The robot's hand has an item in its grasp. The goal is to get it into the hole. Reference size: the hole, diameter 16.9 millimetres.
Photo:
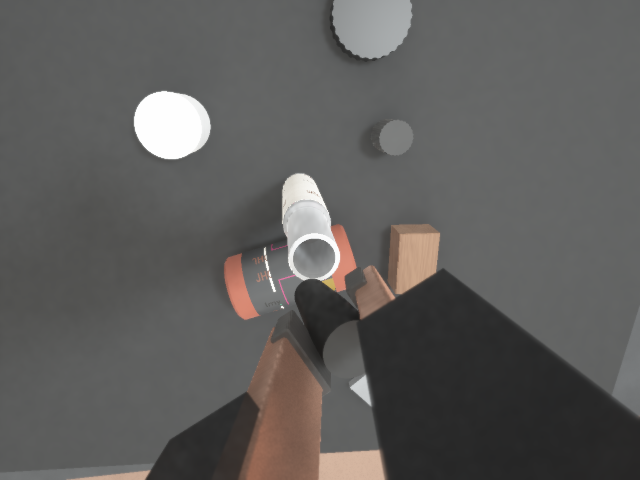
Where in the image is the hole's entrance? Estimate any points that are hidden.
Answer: x=314, y=258
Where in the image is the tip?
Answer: x=310, y=294
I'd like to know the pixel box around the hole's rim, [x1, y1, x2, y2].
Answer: [293, 238, 335, 278]
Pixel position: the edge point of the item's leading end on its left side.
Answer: x=294, y=299
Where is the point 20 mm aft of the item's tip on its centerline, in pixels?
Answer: x=327, y=316
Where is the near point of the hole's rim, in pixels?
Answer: x=310, y=238
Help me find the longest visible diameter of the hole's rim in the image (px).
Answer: 43
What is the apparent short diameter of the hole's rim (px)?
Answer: 39
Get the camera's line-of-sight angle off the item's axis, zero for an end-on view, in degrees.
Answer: 27
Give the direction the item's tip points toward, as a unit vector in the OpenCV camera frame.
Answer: [-0.30, -0.21, 0.93]
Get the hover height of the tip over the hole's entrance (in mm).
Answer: 11.1
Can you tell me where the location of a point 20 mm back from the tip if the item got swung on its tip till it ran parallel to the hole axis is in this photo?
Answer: x=315, y=322
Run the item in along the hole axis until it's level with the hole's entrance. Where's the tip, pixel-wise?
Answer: x=308, y=282
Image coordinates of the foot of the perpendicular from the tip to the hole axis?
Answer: x=316, y=269
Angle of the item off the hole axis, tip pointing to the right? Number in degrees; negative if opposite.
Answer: -13
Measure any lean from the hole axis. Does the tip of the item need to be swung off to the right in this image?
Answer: Yes.
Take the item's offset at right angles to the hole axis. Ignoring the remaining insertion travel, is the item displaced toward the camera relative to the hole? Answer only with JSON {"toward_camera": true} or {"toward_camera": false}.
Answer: {"toward_camera": false}
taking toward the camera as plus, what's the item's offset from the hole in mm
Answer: -9.6 mm
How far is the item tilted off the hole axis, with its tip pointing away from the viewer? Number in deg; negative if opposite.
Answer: 3
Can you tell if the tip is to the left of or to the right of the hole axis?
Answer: left
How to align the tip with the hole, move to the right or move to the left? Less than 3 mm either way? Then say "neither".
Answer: right
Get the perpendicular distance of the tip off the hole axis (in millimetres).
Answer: 10.3
